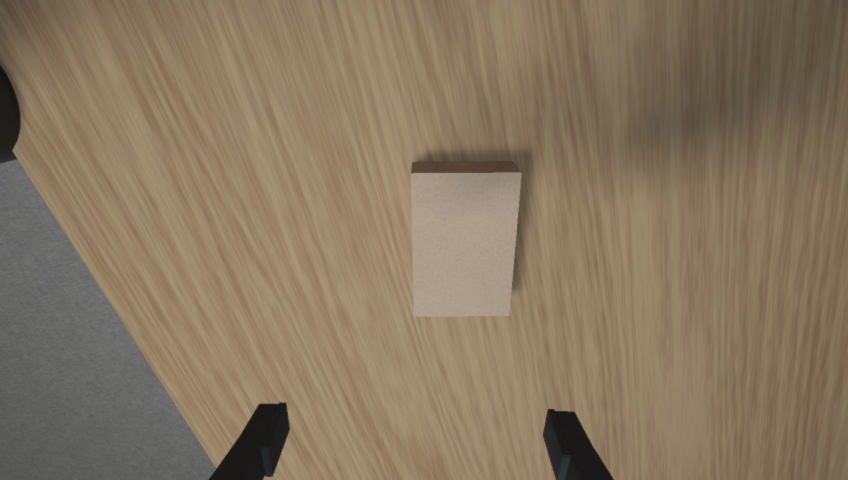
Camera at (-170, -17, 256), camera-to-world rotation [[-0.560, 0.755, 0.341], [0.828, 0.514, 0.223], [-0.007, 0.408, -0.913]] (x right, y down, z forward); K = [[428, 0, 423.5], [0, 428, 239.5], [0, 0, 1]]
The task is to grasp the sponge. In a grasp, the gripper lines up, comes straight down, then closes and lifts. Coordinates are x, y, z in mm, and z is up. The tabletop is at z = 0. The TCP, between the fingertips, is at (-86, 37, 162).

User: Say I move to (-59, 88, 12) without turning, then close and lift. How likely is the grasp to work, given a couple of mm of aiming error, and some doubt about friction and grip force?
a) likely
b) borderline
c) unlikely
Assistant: a

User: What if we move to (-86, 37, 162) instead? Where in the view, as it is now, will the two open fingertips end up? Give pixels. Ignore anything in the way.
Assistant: (288, 415) and (544, 422)

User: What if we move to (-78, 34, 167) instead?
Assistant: (263, 441) and (523, 448)

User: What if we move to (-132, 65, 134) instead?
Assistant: (450, 301) and (677, 307)

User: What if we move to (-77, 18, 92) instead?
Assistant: (288, 286) and (459, 291)

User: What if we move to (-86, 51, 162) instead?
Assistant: (330, 435) and (579, 441)

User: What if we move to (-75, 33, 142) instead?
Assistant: (280, 384) and (500, 390)

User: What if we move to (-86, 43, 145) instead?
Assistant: (320, 384) and (546, 389)

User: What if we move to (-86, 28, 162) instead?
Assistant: (259, 401) and (520, 408)
